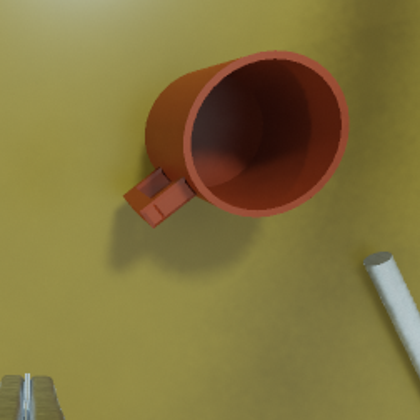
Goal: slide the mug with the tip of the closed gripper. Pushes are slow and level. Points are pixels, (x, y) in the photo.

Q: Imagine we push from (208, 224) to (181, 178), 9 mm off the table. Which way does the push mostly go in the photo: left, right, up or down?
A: up

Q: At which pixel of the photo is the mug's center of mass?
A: (217, 141)

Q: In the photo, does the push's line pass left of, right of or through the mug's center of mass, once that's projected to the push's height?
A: Left of it

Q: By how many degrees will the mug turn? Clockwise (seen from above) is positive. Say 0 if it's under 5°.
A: 18
